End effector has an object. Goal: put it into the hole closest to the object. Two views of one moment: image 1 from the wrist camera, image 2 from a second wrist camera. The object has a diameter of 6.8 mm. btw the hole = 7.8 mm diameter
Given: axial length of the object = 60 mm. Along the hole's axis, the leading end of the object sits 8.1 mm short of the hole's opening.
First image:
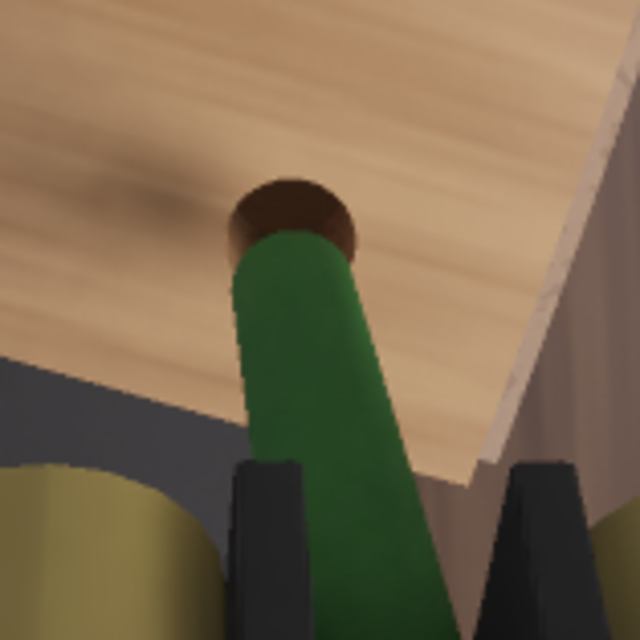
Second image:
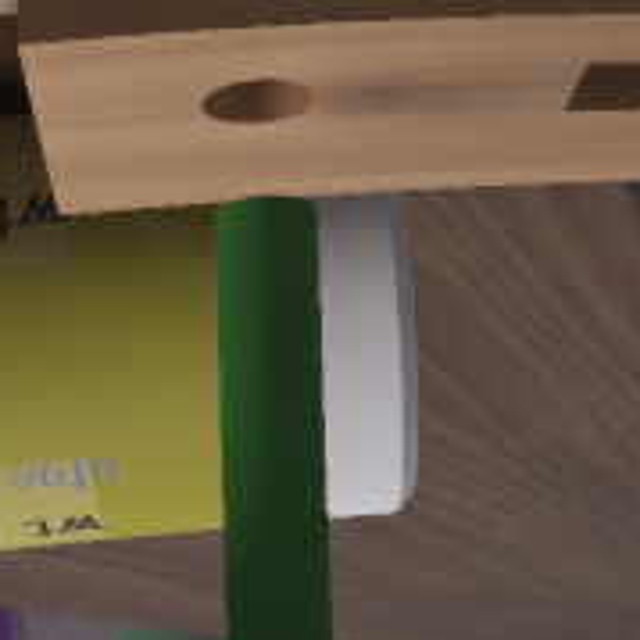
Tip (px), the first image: (292, 289)
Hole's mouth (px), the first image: (290, 241)
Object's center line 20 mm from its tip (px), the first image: (324, 439)
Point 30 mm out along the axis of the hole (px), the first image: (300, 455)
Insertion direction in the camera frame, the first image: [0.07, -0.27, 0.96]
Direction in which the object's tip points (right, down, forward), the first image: [0.02, -0.27, 0.96]
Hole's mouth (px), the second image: (258, 102)
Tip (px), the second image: (267, 211)
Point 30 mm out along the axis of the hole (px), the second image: (295, 532)
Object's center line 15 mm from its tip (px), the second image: (272, 429)
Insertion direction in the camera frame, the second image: [-0.11, -0.99, 0.08]
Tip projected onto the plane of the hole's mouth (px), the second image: (258, 101)
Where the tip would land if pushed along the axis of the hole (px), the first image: (290, 243)

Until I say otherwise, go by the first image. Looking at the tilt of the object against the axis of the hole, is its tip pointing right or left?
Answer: Left

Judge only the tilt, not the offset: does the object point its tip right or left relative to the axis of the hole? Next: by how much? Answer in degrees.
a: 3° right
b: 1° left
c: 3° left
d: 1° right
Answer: c

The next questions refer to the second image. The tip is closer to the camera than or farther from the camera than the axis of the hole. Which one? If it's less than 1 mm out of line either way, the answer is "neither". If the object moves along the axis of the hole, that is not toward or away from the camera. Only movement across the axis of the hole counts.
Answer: neither
